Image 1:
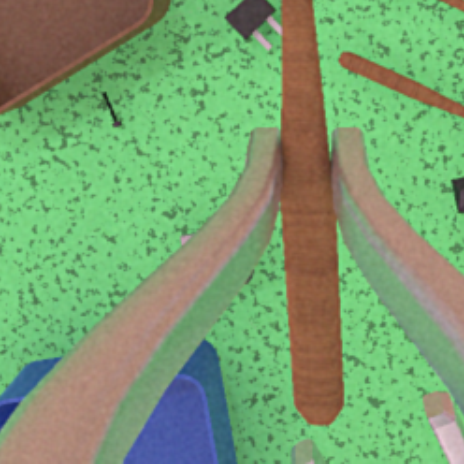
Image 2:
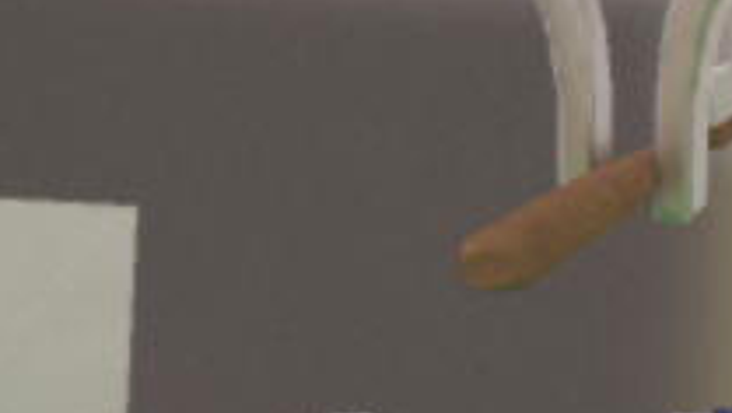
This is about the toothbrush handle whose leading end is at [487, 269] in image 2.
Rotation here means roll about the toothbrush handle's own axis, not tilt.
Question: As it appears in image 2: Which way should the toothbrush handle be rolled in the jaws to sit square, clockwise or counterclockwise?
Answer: Clockwise
